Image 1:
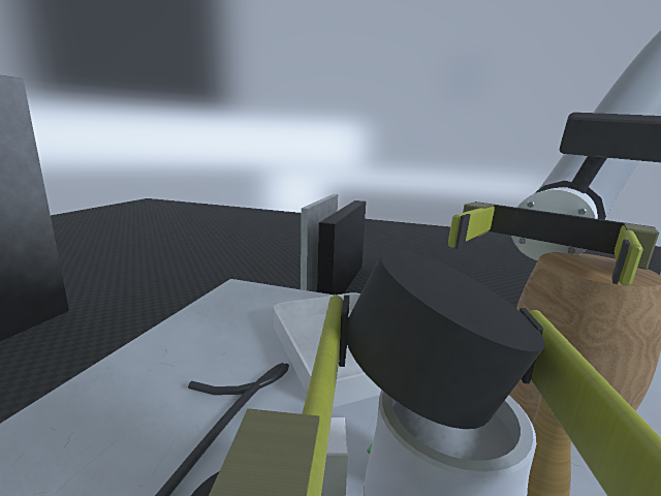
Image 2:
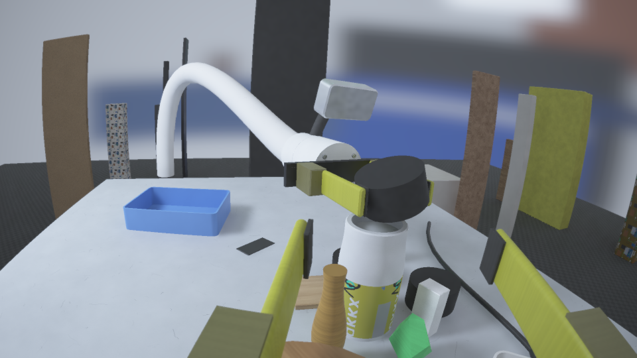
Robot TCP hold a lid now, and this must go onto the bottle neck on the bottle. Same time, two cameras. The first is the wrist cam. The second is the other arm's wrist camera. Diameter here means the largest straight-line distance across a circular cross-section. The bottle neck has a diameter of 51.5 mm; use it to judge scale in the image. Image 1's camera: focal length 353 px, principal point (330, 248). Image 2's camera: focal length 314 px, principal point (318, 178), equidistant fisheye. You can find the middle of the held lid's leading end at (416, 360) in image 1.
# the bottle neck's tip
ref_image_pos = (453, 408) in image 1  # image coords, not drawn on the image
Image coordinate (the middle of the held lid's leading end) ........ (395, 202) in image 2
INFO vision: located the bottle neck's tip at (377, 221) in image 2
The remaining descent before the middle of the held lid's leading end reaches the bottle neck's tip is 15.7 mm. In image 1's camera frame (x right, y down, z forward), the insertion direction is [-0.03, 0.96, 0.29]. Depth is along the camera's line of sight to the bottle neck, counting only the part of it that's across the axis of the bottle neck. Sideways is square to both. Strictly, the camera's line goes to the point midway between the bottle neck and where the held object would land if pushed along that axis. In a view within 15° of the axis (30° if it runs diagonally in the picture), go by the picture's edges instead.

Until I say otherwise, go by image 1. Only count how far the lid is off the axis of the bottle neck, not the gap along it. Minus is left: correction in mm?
14.3 mm

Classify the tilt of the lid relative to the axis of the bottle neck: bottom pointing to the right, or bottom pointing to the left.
left
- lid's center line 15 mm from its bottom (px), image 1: (437, 326)
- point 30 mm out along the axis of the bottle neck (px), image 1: (465, 332)
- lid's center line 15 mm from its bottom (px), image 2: (392, 186)
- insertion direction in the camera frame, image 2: [-0.06, 0.96, 0.26]
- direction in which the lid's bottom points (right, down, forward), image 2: [0.28, 0.88, 0.39]
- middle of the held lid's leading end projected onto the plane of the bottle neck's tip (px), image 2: (393, 220)
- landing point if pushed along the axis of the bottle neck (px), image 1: (411, 397)

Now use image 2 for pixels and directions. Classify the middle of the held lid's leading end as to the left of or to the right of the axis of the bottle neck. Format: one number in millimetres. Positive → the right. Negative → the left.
12.8
